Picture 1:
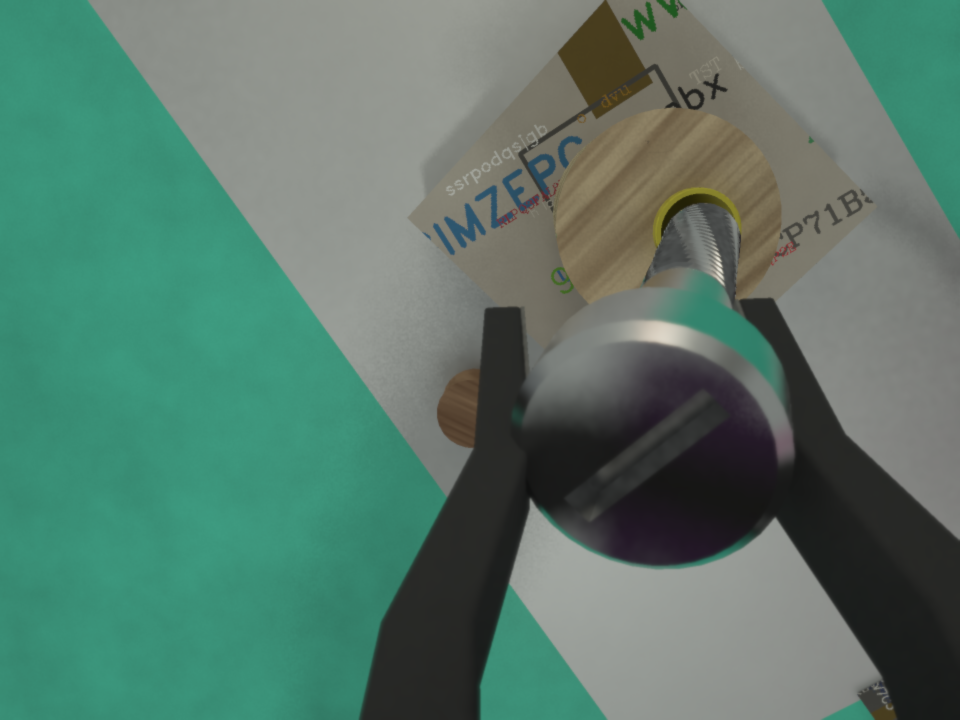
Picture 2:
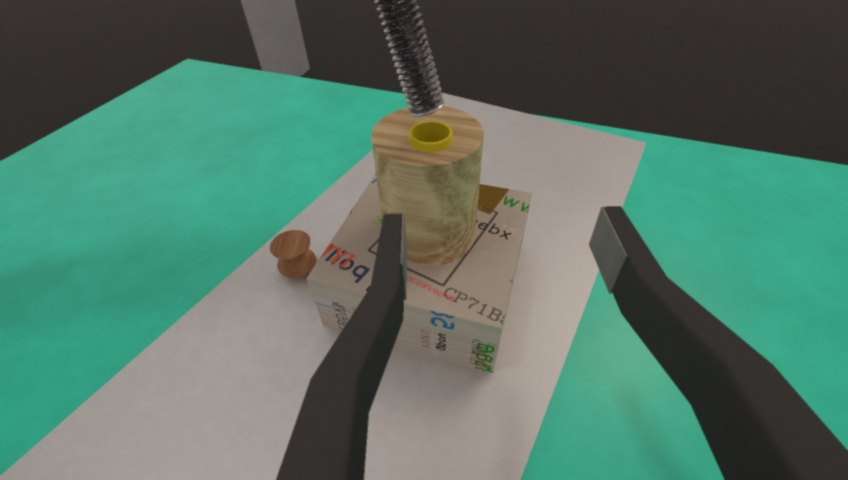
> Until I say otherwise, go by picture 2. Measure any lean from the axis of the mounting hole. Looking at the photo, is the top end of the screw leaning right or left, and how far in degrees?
Left, 14.7°

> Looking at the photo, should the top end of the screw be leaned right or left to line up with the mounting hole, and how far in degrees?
Right, 14.7°

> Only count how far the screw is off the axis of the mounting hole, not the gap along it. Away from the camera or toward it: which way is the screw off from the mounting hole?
away

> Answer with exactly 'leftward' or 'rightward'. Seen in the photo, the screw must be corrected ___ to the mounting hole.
rightward

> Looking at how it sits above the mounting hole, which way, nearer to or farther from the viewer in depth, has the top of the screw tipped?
Away from the viewer

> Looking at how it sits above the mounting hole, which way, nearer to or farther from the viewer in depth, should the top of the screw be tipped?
Toward the viewer
